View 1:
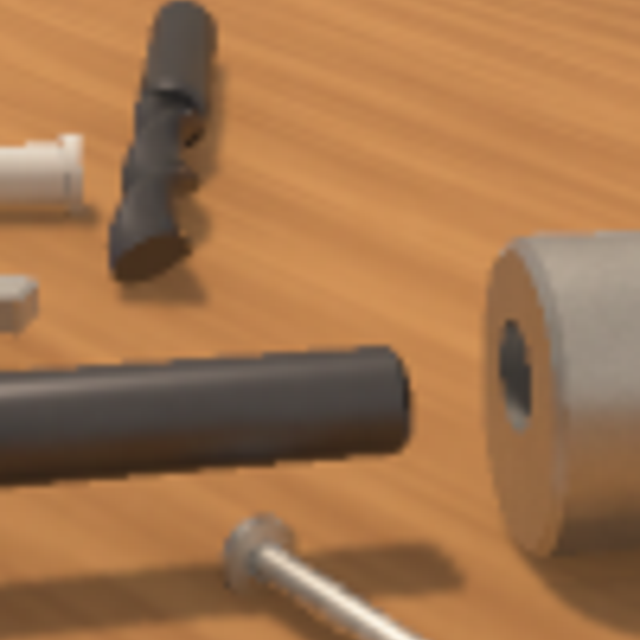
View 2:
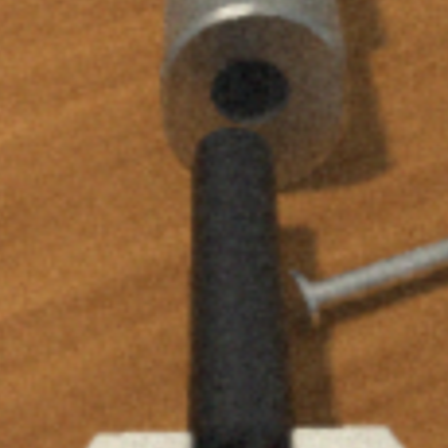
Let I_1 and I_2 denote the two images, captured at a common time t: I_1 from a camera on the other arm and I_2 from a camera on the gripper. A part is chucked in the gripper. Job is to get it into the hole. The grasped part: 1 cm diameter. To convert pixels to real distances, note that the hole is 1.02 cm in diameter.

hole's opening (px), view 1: [515, 376]
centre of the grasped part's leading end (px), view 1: [402, 399]
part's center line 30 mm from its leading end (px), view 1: [64, 425]
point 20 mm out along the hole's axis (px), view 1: [297, 392]
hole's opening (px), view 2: [250, 92]
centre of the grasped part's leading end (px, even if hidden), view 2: [232, 155]
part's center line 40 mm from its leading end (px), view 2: [241, 410]
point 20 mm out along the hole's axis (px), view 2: [256, 189]
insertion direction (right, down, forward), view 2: [0.00, -0.58, 0.81]
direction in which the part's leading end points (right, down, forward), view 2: [0.00, -0.58, 0.81]
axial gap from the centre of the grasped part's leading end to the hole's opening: 9.9 mm
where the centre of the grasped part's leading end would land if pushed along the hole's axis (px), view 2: [231, 109]
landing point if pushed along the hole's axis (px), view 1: [506, 391]
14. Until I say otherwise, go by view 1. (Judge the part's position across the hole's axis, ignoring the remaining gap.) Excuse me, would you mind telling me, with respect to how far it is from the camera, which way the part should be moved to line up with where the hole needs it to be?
Nearer the camera
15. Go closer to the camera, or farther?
Closer.
